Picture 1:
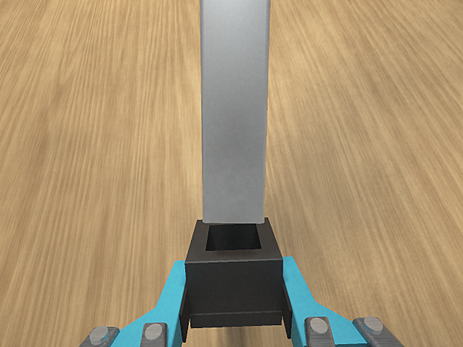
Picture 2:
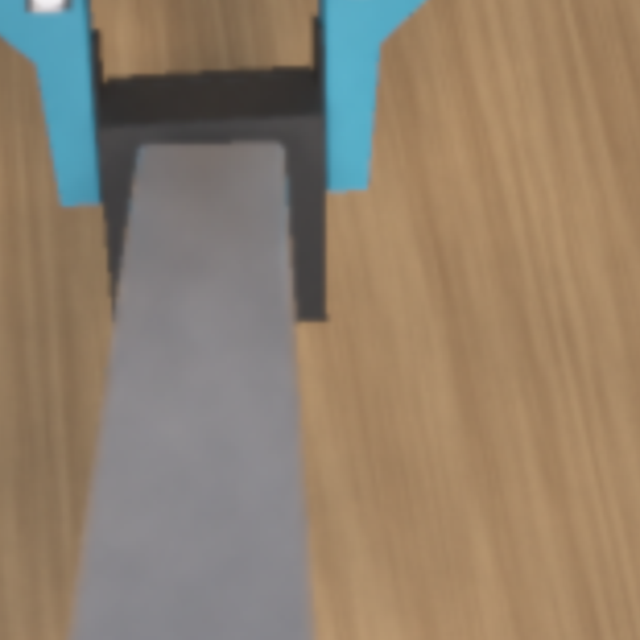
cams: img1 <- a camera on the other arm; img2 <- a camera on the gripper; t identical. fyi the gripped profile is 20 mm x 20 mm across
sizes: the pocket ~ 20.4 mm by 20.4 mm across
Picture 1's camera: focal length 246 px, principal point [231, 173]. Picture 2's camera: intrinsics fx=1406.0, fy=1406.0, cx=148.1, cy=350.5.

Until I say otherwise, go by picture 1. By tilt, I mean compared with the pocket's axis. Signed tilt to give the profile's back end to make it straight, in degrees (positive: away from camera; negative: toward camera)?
-6°
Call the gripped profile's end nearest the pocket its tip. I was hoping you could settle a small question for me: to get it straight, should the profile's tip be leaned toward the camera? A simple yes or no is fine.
No
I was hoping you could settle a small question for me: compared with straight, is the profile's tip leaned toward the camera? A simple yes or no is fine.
Yes
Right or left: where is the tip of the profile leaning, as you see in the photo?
left
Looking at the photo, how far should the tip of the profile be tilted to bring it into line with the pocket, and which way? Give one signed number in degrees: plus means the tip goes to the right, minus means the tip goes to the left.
2°
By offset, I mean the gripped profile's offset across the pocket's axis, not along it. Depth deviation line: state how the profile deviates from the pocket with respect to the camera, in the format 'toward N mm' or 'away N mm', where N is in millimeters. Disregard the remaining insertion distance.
toward 8 mm
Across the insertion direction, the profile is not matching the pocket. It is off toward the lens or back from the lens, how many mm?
Toward the lens, 8 mm.
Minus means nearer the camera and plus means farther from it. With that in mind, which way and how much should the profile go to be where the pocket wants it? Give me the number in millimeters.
+8 mm
